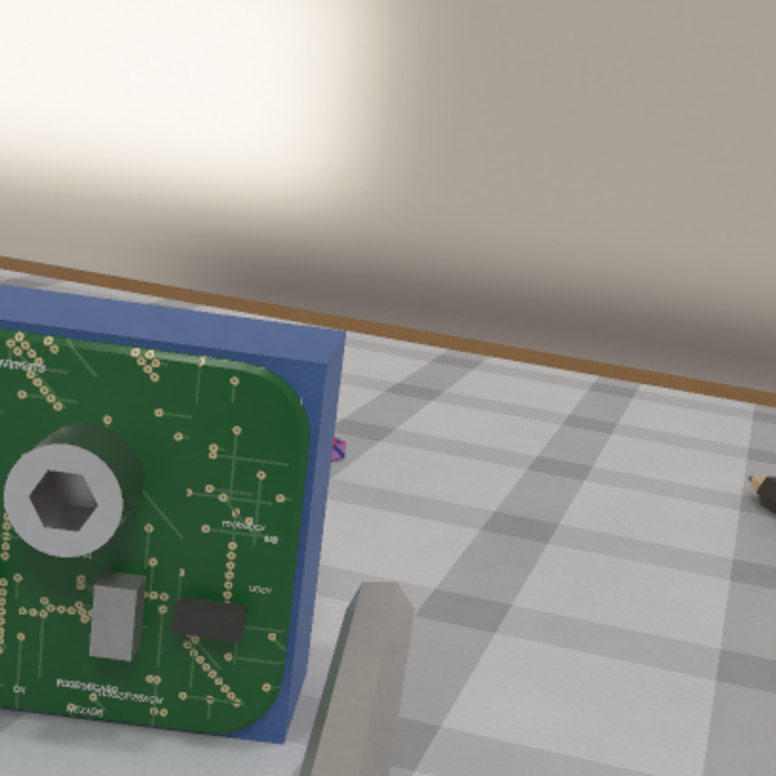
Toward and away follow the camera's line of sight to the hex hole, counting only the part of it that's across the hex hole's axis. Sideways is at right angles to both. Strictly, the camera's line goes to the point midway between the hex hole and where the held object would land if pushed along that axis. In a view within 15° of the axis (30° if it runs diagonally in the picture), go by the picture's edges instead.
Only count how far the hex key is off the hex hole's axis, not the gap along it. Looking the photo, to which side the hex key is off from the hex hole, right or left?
Right
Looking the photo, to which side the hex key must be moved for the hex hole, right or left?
Left
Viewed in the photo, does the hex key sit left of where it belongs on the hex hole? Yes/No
No
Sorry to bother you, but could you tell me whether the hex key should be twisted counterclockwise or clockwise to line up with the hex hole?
Clockwise
